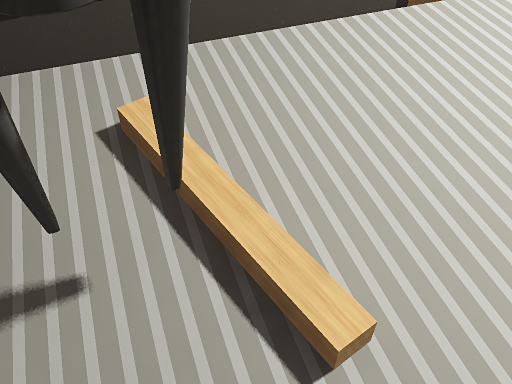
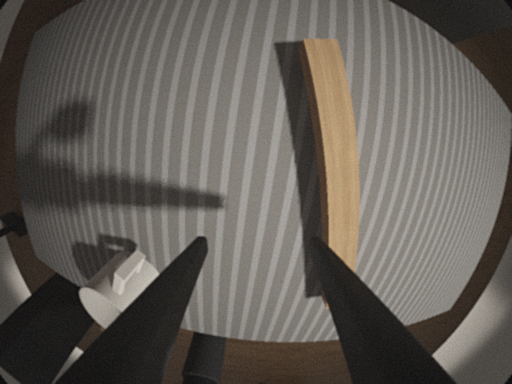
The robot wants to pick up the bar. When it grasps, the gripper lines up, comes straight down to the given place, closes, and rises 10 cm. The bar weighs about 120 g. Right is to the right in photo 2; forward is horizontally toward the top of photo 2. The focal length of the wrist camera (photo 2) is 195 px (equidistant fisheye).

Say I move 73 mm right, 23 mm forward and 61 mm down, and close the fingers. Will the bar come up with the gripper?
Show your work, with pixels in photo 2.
Open fingertips: (302, 188) and (365, 188)
Their height above the table: 7 mm
Way in: clear.
The fingers overlap it by 17 mm from their tips.
Width at the pads: 32 mm
Once gripped, the pads press on it about 10° from head-on.
Weight: about 120 g
Center of mass: (339, 193), 4 mm horizontally from the middle of where it's gripped
The pads can hold that.
Answer: Yes.

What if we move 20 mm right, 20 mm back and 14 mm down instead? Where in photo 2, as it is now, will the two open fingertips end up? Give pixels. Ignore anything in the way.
(240, 259) and (326, 257)

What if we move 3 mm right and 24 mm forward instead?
(208, 210) and (317, 210)

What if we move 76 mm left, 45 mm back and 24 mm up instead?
(119, 297) and (194, 314)

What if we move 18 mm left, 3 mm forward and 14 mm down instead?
(188, 229) and (280, 231)

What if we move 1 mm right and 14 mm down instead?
(213, 234) and (305, 234)

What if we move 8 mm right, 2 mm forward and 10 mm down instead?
(221, 235) and (317, 235)
